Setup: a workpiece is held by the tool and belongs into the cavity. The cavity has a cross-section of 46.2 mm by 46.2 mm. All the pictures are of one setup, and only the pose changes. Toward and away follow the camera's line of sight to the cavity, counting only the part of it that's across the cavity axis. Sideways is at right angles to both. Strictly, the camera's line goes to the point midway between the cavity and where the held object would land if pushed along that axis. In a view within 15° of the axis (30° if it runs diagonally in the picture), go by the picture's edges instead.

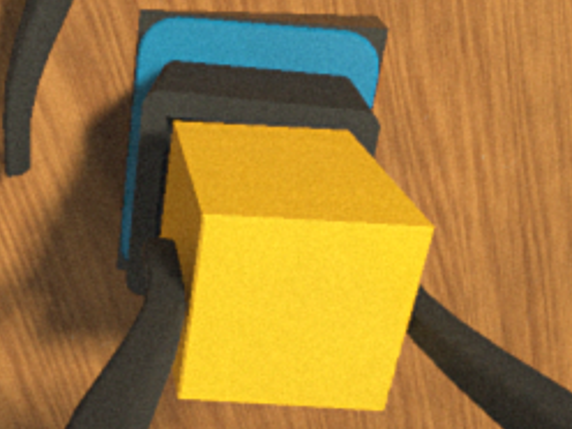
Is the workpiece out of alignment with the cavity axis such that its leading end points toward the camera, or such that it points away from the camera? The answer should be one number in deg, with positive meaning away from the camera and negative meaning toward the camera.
-6
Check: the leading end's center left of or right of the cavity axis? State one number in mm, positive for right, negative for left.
0.9
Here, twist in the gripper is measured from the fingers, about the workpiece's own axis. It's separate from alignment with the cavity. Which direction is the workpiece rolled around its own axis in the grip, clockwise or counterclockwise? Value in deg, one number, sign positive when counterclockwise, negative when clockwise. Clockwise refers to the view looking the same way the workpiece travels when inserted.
0
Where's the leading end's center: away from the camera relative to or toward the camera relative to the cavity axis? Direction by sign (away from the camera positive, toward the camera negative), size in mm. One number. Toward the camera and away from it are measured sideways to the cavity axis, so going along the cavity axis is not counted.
-5.0
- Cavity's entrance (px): [244, 209]

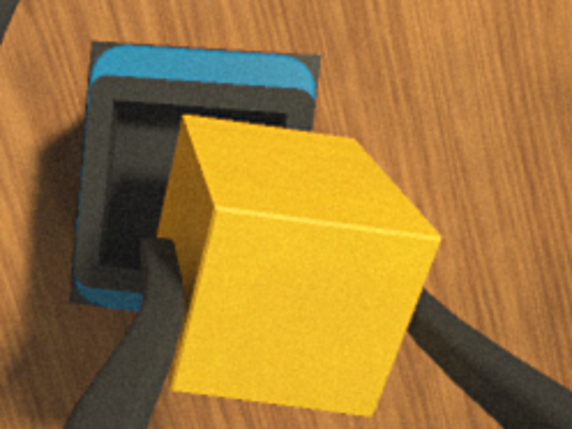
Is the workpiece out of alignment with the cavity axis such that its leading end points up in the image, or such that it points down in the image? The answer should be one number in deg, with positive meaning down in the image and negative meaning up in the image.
-19
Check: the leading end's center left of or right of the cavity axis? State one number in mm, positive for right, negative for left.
14.7
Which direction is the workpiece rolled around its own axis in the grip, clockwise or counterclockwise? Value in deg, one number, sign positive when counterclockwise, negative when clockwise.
-5
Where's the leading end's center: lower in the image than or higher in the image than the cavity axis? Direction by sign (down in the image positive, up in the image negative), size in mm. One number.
2.0
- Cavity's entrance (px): [189, 191]

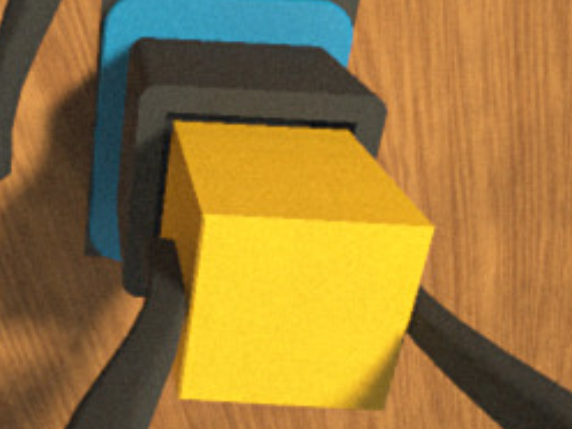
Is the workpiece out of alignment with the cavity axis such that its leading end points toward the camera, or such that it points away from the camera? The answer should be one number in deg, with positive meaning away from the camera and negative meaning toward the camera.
0
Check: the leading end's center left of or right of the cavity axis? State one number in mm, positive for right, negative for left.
0.0
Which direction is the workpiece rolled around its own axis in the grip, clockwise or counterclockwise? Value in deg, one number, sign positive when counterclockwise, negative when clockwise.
0
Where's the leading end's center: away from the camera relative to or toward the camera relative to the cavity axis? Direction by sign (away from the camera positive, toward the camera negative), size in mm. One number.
0.0
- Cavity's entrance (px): [247, 203]

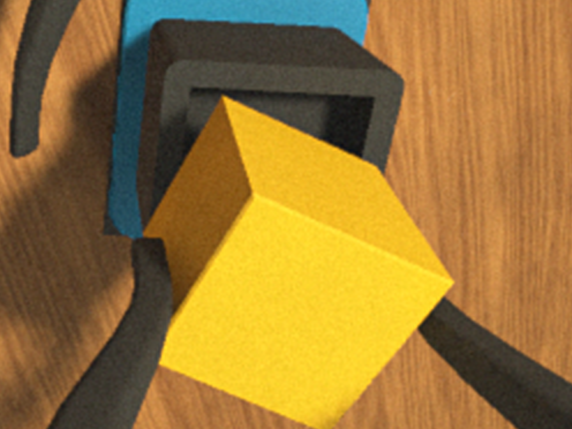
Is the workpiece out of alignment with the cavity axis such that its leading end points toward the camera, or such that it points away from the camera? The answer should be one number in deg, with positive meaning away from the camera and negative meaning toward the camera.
-1
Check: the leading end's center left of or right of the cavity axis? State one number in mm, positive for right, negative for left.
-5.7
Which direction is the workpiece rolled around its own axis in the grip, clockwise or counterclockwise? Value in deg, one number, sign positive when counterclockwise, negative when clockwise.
-21
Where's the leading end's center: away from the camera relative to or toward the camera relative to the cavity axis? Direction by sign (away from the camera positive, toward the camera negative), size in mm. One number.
0.0
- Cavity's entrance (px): [268, 176]

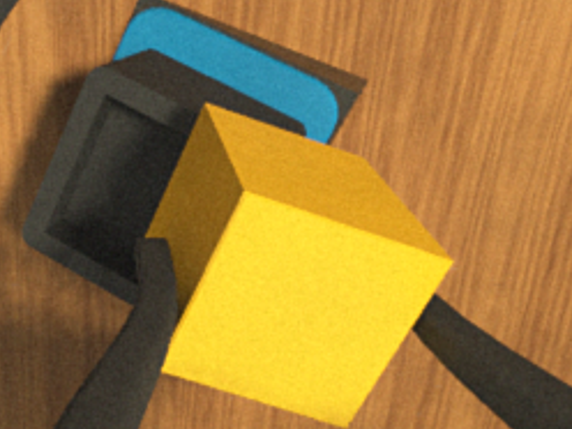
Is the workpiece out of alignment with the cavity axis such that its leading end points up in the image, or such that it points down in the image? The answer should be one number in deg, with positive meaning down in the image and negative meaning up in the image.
-8
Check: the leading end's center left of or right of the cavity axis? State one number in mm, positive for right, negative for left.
29.2
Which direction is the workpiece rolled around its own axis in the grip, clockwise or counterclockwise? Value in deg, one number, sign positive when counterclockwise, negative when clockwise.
-16
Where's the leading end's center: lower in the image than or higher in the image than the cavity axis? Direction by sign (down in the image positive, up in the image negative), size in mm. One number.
-5.9
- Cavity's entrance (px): [144, 204]
